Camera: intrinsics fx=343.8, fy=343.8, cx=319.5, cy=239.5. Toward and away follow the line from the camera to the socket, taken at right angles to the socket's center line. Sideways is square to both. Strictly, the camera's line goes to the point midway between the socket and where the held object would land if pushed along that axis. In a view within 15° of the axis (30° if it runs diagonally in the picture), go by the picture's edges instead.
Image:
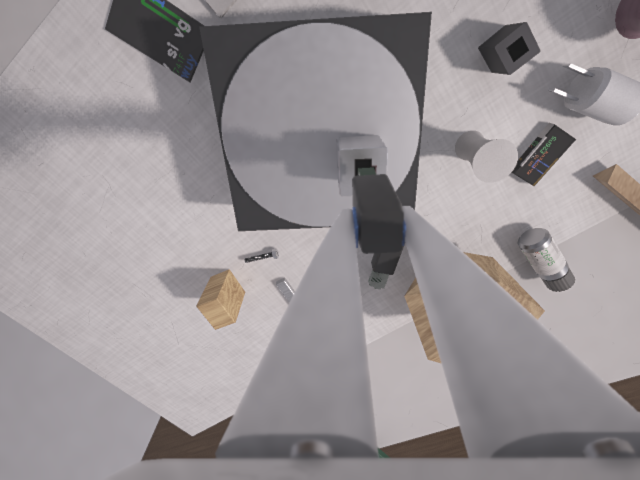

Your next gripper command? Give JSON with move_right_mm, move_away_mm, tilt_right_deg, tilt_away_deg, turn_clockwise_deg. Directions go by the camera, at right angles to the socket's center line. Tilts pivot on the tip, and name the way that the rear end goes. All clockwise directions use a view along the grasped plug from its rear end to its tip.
{"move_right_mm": 0.0, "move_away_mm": -0.1, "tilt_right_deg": 1, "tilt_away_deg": 0, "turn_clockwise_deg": 1}
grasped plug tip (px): [366, 180]
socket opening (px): [363, 172]
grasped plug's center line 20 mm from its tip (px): [371, 198]
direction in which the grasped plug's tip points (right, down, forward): [0.01, -0.48, 0.88]
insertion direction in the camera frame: [0.01, -0.48, 0.88]
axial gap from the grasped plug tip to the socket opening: 11.3 mm
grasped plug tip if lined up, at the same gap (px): [365, 180]
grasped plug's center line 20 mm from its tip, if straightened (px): [371, 197]
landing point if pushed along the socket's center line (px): [363, 172]
